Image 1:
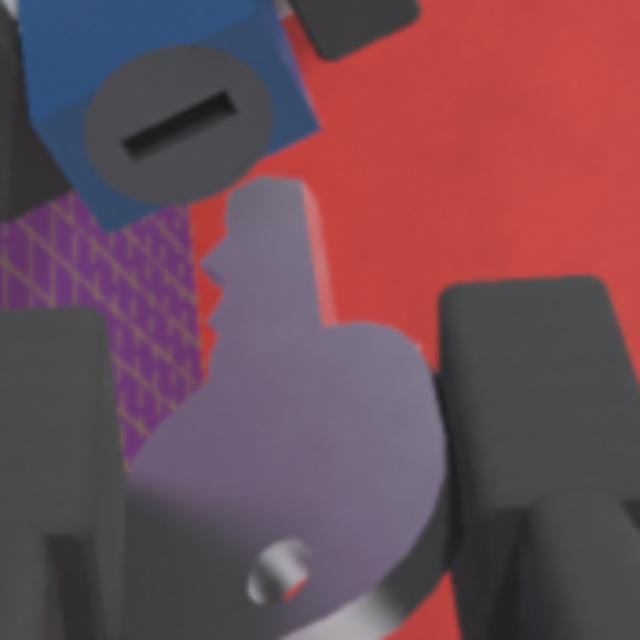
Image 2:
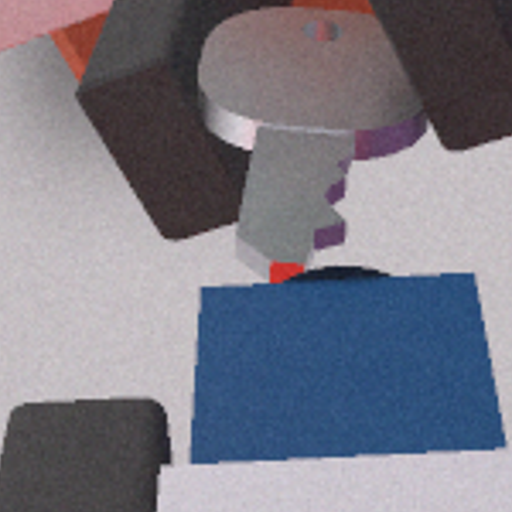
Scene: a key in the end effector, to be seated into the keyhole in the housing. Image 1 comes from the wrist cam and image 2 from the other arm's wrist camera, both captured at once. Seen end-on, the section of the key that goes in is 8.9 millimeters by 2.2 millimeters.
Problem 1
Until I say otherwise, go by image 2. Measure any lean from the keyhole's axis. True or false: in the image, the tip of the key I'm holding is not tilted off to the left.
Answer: False

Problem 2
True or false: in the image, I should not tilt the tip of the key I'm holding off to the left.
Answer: True

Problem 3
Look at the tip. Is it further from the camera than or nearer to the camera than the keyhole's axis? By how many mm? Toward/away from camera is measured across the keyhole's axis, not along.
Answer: 0.8 mm further

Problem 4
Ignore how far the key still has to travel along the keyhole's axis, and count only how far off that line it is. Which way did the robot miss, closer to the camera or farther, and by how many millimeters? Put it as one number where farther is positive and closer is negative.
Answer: +0.8 mm

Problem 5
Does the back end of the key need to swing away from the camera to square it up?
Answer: Yes

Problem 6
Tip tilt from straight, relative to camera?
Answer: 2° away from the camera.

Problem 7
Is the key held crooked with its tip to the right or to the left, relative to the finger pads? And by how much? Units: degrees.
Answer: 2 degrees right

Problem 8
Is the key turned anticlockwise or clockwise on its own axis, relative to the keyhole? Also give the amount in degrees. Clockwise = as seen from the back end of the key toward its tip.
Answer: 6 degrees anticlockwise

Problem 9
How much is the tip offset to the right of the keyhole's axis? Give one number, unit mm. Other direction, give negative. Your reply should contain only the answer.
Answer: -3.9

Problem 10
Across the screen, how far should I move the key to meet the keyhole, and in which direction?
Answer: 3.9 mm to the right

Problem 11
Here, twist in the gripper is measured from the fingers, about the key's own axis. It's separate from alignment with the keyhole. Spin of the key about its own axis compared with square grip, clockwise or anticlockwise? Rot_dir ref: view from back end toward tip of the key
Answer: Anticlockwise
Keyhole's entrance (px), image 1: (179, 126)
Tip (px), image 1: (252, 194)
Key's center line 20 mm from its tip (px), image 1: (272, 383)
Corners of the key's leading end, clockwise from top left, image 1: (228, 192), (260, 175), (275, 196), (244, 212)
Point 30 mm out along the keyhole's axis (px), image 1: (244, 386)
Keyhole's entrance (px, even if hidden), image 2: (341, 351)
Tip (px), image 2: (287, 274)
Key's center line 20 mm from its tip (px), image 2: (307, 136)
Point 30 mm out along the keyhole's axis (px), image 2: (328, 141)
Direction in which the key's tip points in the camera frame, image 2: [-0.11, 0.52, -0.85]
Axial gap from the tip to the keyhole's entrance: 11.1 mm
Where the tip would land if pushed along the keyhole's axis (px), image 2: (288, 361)
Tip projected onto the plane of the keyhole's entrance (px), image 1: (227, 111)
